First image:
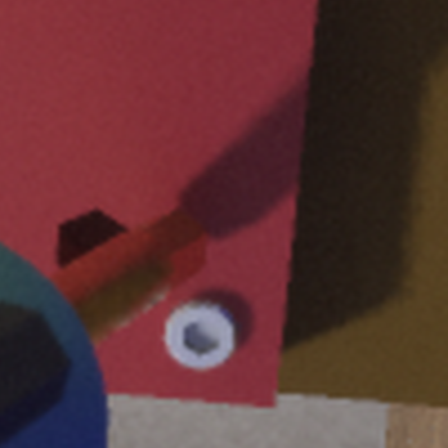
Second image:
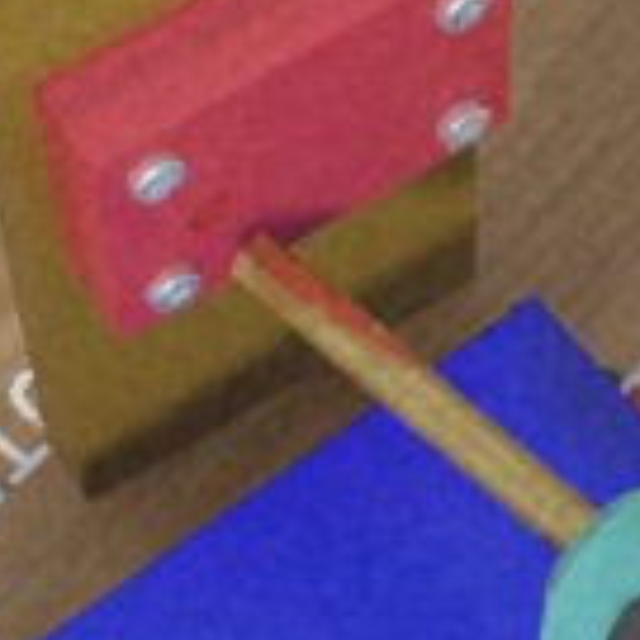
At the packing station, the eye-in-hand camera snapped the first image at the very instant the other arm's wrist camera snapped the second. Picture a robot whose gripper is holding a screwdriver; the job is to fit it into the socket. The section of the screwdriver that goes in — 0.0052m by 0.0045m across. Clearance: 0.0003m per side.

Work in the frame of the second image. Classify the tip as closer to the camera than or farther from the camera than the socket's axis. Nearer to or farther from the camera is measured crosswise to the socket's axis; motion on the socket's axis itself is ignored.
Farther
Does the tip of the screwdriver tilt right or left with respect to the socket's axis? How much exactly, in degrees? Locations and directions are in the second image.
11 degrees left
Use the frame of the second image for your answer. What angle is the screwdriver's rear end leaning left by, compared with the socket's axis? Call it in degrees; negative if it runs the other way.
-11
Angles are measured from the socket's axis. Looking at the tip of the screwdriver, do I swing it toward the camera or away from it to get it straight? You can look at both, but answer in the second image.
Toward
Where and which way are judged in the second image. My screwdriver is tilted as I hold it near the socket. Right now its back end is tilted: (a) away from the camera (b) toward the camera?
b
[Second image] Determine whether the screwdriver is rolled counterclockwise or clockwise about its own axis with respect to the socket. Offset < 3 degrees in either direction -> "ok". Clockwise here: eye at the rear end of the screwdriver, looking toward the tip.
ok
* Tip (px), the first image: [175, 244]
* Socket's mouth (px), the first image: [93, 247]
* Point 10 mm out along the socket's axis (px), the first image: [85, 297]
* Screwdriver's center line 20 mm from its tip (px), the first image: [91, 298]
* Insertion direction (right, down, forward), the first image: [0.22, -0.37, 0.90]
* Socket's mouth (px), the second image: [215, 210]
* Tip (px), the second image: [252, 255]
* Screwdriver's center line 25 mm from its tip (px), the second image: [430, 407]
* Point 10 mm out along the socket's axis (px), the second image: [275, 294]
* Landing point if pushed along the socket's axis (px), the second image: [236, 232]
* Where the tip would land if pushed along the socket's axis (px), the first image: [176, 230]
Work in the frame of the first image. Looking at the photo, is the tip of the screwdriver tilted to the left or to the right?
To the right.
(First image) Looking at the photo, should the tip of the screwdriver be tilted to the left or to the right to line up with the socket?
To the left.
